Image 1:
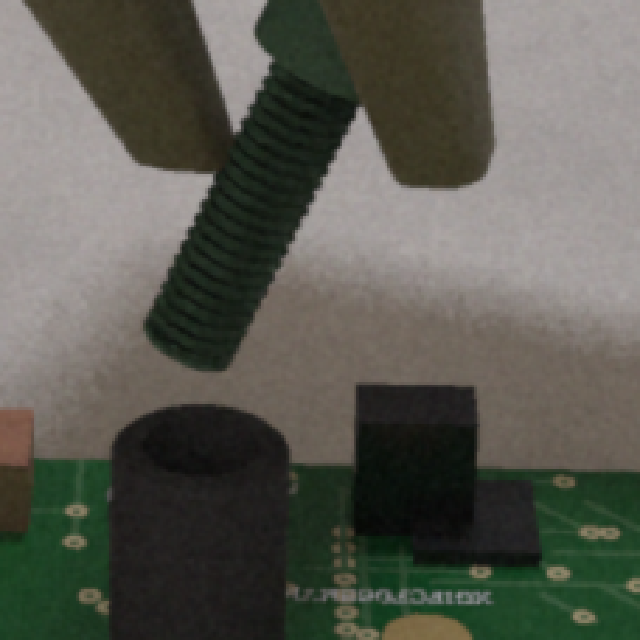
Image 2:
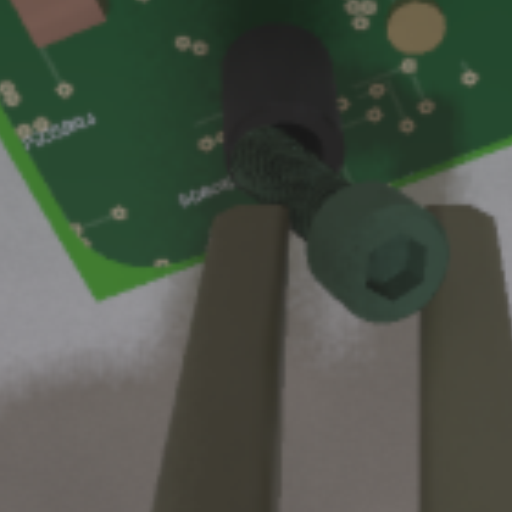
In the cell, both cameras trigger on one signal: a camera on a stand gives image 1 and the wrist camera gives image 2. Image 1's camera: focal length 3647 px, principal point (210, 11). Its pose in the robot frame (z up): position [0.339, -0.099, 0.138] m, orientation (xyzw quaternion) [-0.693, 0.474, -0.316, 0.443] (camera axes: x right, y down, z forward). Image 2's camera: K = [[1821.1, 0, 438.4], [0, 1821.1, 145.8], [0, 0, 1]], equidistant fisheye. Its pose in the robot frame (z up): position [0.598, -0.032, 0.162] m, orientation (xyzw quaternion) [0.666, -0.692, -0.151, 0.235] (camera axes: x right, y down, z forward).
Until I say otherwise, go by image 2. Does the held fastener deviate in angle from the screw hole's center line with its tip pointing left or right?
left

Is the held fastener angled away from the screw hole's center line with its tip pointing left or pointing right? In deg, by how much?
left, 21 deg

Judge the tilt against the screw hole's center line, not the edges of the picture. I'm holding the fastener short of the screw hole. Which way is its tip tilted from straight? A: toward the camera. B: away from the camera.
B

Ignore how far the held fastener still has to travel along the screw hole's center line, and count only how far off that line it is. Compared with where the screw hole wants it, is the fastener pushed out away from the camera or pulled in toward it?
Pulled in

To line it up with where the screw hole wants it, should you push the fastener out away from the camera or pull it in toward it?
Push out

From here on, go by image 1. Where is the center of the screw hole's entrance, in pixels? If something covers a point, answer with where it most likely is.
(200, 446)

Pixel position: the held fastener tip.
(185, 345)

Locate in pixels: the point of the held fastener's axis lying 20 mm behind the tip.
(327, 60)

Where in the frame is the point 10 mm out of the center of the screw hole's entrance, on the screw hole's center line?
(203, 296)

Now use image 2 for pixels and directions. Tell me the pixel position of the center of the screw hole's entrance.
(285, 156)

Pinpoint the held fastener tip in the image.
(261, 158)

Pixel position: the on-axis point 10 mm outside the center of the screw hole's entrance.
(291, 220)

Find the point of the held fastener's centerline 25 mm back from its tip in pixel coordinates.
(393, 264)

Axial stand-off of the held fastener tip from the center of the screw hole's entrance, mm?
4.8 mm

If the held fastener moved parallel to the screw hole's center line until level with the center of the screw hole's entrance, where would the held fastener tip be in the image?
(258, 129)

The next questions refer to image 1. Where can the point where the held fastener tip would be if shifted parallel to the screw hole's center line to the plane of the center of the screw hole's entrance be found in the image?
(184, 415)

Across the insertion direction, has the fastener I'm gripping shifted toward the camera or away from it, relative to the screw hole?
It has shifted away from the camera.

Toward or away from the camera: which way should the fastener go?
Toward the camera

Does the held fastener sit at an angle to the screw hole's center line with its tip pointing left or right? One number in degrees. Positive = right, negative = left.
-23

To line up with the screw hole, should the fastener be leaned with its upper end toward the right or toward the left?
Its upper end should be leaned toward the left.
